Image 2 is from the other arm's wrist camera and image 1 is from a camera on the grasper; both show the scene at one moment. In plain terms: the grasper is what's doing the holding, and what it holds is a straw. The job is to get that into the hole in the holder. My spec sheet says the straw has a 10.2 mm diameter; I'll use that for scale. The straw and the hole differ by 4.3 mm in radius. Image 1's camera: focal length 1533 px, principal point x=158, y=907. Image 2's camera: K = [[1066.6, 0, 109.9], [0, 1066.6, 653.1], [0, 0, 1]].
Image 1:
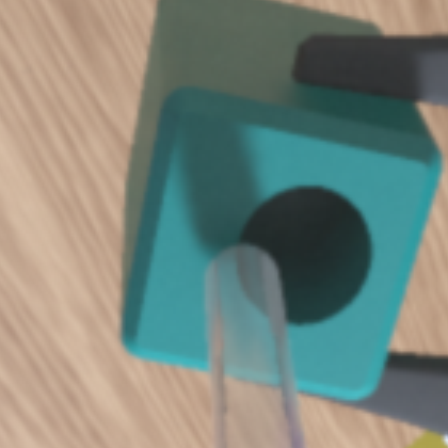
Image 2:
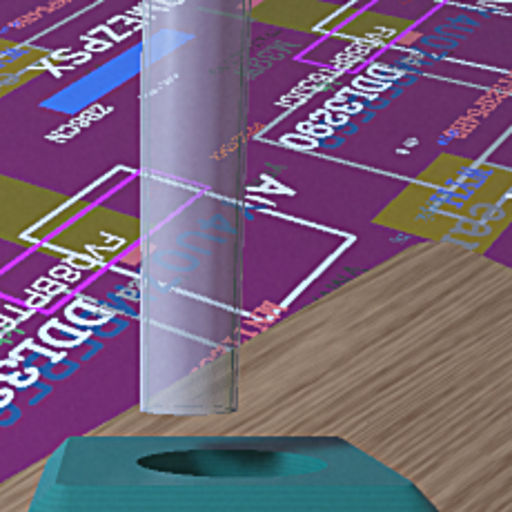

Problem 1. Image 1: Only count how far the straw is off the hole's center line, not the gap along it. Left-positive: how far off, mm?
8.9 mm
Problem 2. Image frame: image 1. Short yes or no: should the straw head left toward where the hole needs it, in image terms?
No
